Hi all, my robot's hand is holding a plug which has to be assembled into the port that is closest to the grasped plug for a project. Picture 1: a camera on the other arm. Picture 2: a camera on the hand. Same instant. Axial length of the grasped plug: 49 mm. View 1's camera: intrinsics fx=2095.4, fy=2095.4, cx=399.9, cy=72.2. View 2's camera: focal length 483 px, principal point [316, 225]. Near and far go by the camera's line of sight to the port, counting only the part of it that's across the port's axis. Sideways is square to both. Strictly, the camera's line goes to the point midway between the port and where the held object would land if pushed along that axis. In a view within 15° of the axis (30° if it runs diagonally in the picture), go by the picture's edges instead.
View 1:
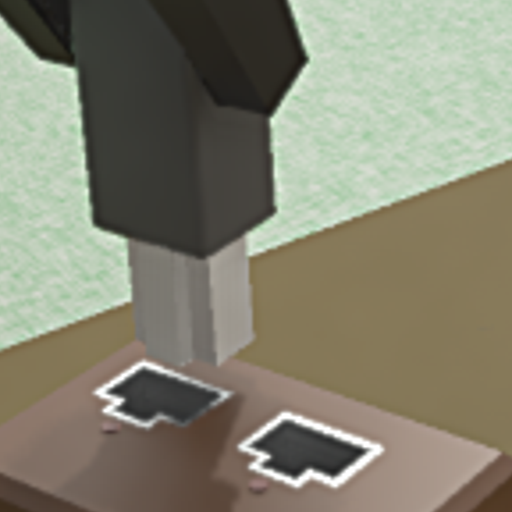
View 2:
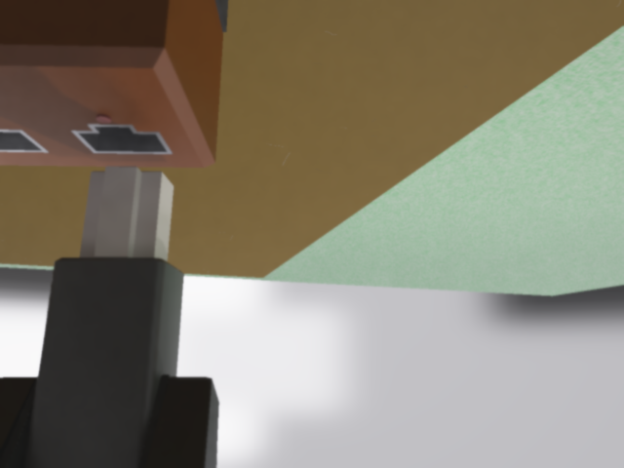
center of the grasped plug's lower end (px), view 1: [194, 341]
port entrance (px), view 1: [162, 393]
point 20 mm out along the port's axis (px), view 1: [147, 232]
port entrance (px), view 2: [124, 142]
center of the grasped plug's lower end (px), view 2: [134, 178]
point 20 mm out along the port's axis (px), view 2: [110, 265]
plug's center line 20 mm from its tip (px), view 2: [121, 296]
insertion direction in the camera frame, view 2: [0.00, -0.96, 0.27]
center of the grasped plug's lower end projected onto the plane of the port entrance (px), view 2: [136, 157]
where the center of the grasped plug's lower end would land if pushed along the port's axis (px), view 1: [197, 371]
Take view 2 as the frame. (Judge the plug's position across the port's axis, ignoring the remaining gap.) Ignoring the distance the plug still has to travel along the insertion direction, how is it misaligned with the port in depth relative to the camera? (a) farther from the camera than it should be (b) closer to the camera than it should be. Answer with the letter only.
a
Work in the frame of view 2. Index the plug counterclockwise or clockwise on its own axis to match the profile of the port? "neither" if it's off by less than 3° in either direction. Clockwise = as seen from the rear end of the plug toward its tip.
neither
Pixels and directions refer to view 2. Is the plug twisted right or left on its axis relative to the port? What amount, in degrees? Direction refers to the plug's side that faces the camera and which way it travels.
2° left
